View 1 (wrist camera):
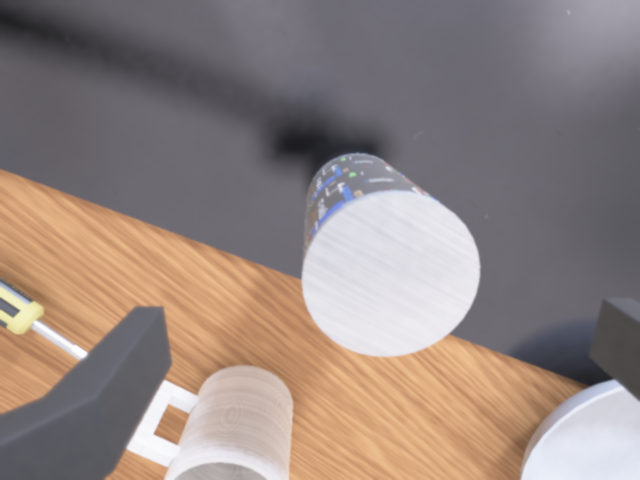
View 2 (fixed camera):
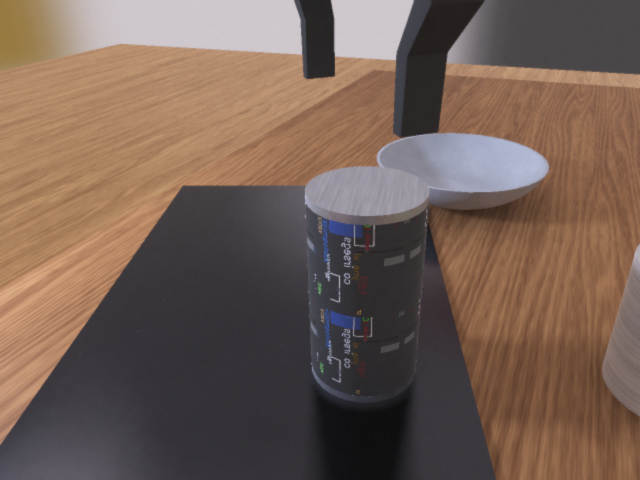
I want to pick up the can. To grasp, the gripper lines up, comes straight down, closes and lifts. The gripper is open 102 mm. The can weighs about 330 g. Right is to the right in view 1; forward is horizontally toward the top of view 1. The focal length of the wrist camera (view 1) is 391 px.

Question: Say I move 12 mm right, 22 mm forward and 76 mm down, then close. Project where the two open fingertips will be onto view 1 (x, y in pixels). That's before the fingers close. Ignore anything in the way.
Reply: (255, 183) and (507, 180)

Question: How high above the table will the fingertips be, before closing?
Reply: 97 mm

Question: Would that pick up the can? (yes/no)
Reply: no
